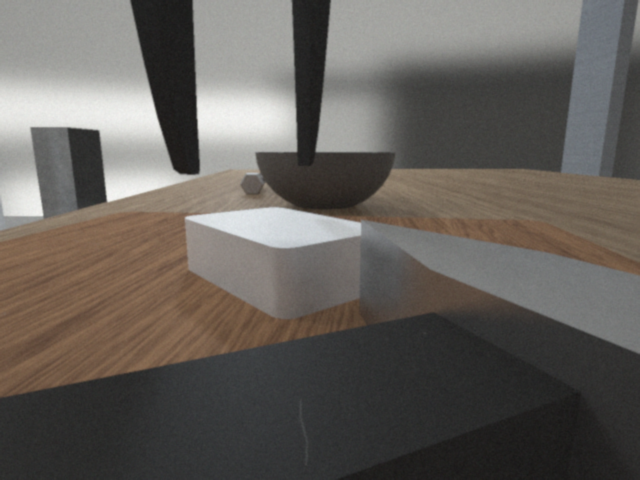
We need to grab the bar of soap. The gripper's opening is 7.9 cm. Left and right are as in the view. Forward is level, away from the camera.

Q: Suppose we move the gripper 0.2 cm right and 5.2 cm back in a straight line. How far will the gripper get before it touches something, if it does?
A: All the way
